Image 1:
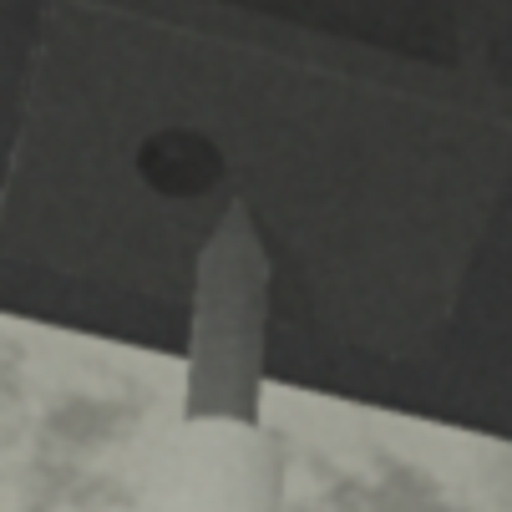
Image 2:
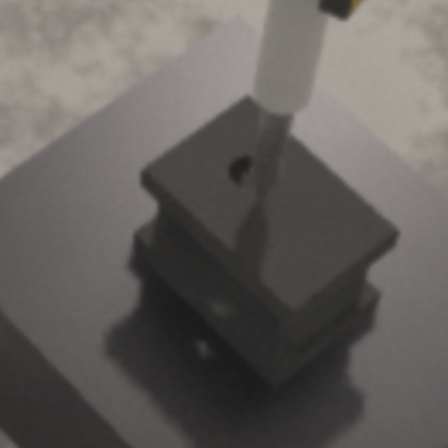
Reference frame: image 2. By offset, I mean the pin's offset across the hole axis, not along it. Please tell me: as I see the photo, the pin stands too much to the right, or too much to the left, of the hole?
Too much to the right

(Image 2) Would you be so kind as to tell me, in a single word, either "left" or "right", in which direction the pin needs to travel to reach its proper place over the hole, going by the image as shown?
left

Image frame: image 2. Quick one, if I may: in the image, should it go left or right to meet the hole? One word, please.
left

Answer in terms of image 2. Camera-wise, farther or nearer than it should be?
Nearer

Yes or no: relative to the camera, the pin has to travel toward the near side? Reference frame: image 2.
No

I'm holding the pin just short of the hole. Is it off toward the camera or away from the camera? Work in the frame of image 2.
It's off toward the camera.
